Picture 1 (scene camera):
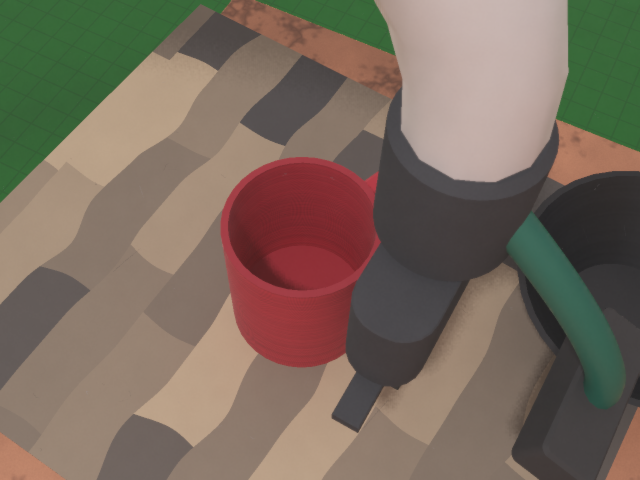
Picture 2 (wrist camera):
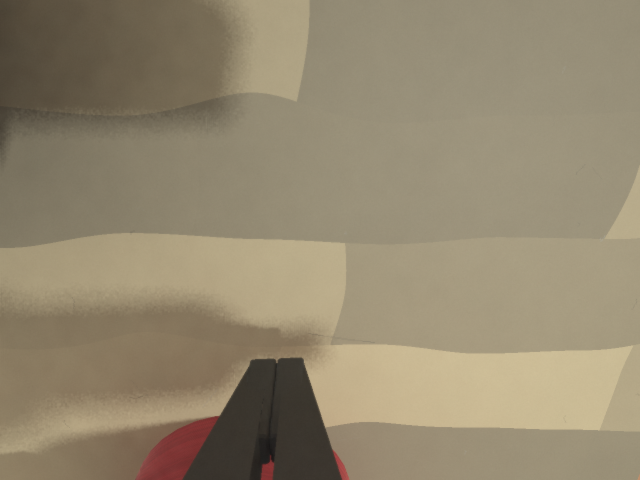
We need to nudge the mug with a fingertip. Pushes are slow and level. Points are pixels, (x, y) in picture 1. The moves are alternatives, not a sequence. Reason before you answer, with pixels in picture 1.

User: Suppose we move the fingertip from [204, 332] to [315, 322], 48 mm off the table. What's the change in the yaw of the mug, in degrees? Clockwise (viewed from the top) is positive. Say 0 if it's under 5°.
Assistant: Center of mass: [311, 265]
Looking along the push, its line passes 37 mm right of the center of mass.
Pushing on the right turns it counterclockwise.
Answer: -37

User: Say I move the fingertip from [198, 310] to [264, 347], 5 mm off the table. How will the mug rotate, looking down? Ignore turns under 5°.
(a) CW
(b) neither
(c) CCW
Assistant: Center of mass: [311, 265]
Looking along the push, its line passes 41 mm right of the center of mass.
Pushing on the right turns it counterclockwise.
Answer: c

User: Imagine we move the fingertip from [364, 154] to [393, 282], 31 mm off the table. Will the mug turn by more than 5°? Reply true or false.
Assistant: Center of mass: [311, 265]
Looking along the push, its line passes 42 mm left of the center of mass.
Pushing on the left turns it clockwise.
Answer: true

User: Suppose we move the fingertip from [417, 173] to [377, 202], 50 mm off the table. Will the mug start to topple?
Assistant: Center of mass: [311, 265]
The push is 50 mm up, and the edge of the base is 44 mm past the center of mass.
Tipping takes table friction over about 0.9, and most tables have less.
Answer: No.

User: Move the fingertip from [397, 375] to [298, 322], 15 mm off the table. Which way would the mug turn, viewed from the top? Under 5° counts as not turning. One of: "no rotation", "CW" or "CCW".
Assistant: Center of mass: [311, 265]
Looking along the push, its line passes 23 mm left of the center of mass.
Pushing on the left turns it clockwise.
Answer: CW

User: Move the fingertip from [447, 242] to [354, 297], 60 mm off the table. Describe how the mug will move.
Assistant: Center of mass: [311, 265]
Looking along the push, its line passes 36 mm left of the center of mass.
Pushing on the left turns it clockwise.
Answer: It slides, and turns clockwise by about 20° (seen from above).
